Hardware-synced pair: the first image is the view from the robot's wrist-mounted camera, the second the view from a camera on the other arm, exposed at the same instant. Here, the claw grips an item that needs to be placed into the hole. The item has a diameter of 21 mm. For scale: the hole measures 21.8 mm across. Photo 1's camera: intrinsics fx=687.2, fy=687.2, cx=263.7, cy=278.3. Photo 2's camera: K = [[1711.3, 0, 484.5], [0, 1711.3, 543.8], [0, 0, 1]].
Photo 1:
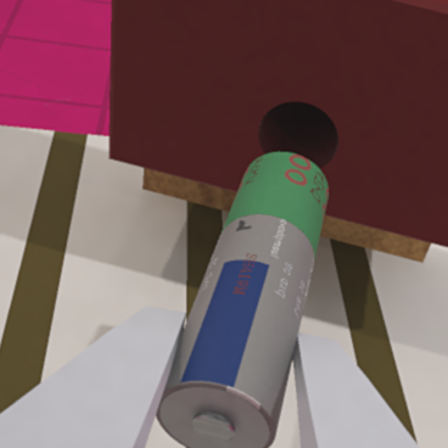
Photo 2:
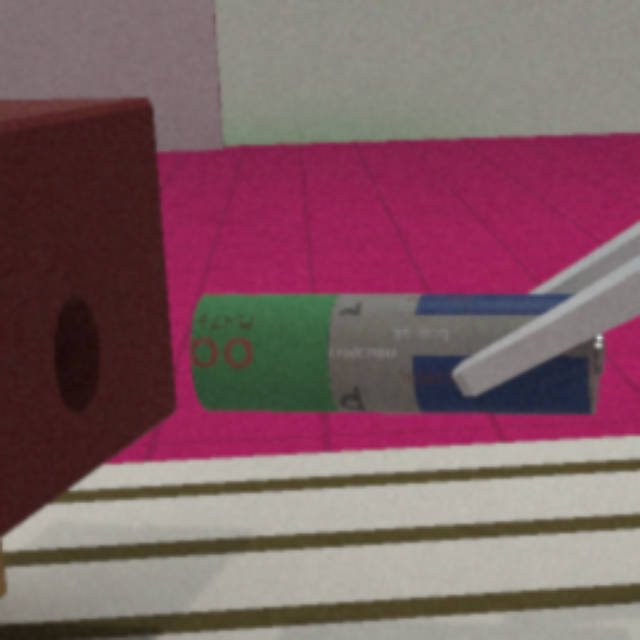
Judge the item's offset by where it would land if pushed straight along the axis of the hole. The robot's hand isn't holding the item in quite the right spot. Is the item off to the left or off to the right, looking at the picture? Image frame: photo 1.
It's off to the right.
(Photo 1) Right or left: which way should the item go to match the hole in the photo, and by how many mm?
Left, 0.7 mm
